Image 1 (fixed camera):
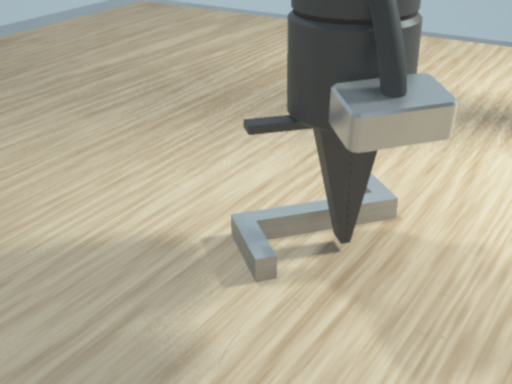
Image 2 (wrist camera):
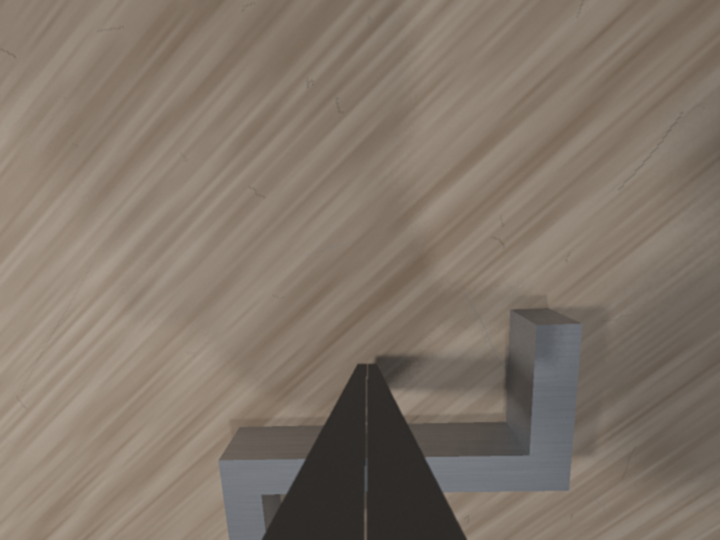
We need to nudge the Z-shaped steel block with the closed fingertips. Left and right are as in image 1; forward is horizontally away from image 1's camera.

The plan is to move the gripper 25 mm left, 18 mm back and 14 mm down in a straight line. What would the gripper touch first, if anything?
The table
